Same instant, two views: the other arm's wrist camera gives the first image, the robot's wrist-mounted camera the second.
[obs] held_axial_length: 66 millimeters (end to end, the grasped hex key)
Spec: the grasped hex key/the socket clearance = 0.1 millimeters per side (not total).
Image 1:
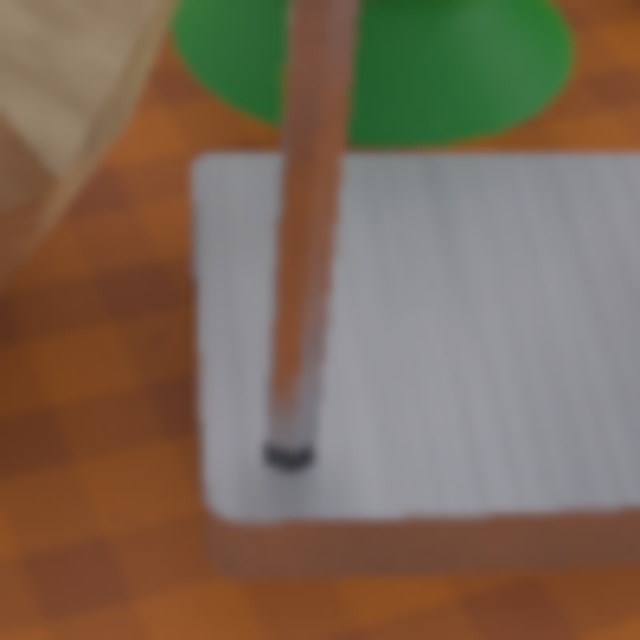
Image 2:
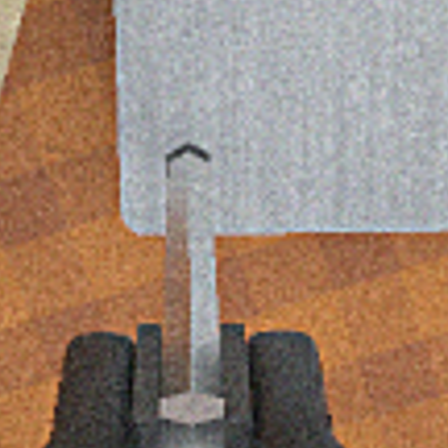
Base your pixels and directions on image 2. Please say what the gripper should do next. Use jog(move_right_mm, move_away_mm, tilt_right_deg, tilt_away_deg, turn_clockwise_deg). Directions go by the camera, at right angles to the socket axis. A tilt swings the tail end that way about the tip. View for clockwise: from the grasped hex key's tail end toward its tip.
jog(0.0, 0.0, 0, 0, 0)
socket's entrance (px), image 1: (289, 452)
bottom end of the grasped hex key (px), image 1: (291, 433)
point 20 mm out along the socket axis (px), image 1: (301, 293)
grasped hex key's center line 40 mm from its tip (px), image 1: (318, 74)
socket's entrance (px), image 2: (188, 166)
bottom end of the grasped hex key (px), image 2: (188, 174)
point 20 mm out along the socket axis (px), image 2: (189, 227)
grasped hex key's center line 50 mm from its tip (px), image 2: (191, 364)
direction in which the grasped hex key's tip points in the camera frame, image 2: [-0.01, -0.36, 0.93]
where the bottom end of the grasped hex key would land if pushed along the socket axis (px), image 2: (188, 166)
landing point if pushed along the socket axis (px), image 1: (289, 452)
